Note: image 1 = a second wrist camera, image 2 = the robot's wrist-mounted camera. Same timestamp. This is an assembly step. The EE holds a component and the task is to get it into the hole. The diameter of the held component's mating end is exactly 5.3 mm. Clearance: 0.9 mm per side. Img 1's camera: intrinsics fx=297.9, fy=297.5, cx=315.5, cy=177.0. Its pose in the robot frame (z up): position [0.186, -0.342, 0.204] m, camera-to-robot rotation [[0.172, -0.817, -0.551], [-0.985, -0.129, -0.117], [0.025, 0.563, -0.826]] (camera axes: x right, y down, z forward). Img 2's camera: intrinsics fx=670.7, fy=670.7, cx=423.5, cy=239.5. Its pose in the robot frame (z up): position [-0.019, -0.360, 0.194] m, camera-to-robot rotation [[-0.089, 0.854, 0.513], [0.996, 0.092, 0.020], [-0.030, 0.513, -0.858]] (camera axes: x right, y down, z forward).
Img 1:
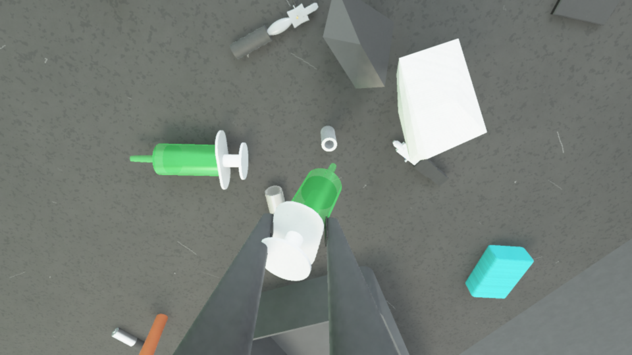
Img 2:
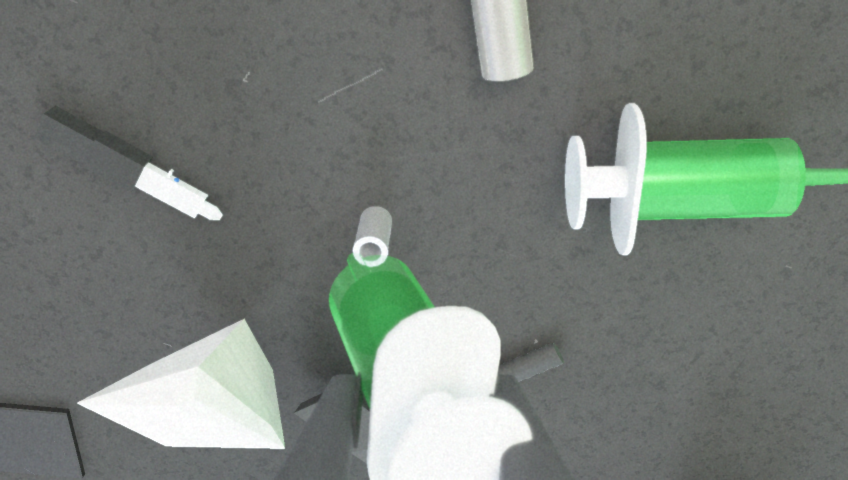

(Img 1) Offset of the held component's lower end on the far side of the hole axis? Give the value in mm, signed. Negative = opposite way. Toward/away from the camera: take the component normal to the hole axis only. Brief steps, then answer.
Img 1: tip at (333, 165), hole at (329, 144)
Img 2: tip at (354, 259), hole at (370, 251)
Let g be the gap along the axis, d the offset away from img 1's camera, and s the offset to the right in img 1
s ≈ 0.9 mm
In img 1 it looks 14.3 mm out along the axis: 0.47 g + 0.88 d = 14.3
In img 2 it looks 2.8 mm out along the axis: 0.54 g - 0.77 d + 0.35 s = 2.8
Solving: g = 15.8 mm, d = 7.8 mm
Answer: 7.8
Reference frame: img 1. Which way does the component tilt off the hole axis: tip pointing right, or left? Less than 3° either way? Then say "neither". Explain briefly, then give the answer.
Tip at (333, 165)
50 mm back along its center line: (306, 215)
If it were straight, that would be at (340, 215)
The difference has a component of 33.3 px left
At about 1.86 px/mm, that's 33.3 / 1.86 = 17.9 mm
Its rear end leans asin(17.9 / 50) = 21° that way, so its tip points right
Answer: Right
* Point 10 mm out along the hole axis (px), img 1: (330, 151)
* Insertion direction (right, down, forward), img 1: [-0.02, -0.56, 0.83]
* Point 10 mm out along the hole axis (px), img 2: (367, 269)
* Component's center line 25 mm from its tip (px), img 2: (377, 303)
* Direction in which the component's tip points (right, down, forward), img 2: [-0.32, -0.42, 0.85]
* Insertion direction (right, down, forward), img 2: [0.03, -0.51, 0.86]
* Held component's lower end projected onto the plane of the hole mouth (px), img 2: (360, 231)
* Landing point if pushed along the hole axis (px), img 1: (331, 154)
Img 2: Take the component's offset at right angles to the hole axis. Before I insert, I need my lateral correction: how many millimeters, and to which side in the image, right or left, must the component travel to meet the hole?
4.1 mm, right
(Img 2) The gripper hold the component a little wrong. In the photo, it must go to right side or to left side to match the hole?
Right side
